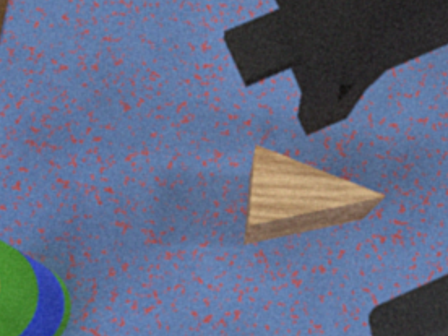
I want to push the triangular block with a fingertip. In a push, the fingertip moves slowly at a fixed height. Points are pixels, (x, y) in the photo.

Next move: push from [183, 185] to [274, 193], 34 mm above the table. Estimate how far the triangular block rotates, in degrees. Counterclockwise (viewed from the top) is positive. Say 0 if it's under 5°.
0
